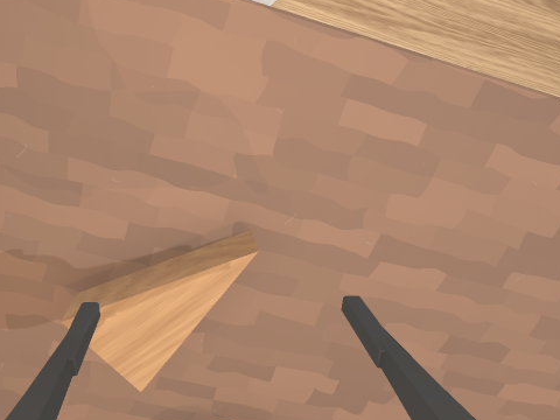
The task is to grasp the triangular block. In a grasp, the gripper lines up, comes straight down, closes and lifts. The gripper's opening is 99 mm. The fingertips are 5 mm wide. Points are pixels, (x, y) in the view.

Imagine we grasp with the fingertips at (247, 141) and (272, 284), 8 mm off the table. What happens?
The fingers miss it, and close on air.
